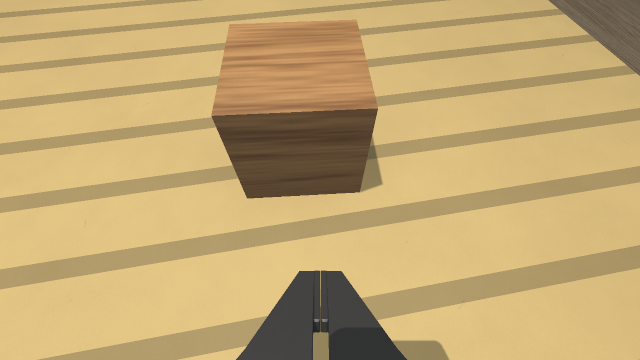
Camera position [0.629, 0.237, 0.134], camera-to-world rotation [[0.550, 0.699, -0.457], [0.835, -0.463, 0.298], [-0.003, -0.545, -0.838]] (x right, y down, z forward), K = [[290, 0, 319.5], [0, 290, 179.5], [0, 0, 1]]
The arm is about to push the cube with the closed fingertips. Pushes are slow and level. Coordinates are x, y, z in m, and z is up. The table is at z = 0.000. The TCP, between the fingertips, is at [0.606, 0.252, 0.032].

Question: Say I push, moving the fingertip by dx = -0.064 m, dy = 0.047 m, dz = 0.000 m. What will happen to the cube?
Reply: It slides, and turns counterclockwise by about 15° (seen from above).

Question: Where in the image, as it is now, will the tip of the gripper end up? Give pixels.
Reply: [327, 112]

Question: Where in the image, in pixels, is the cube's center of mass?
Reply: [298, 113]

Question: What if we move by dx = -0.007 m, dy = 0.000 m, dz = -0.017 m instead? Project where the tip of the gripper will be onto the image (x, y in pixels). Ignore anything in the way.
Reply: [310, 271]

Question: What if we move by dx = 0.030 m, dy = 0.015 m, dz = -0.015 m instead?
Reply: [400, 333]

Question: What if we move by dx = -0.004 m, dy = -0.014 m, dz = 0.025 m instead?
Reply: [266, 266]

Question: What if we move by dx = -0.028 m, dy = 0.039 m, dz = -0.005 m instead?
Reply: [359, 175]
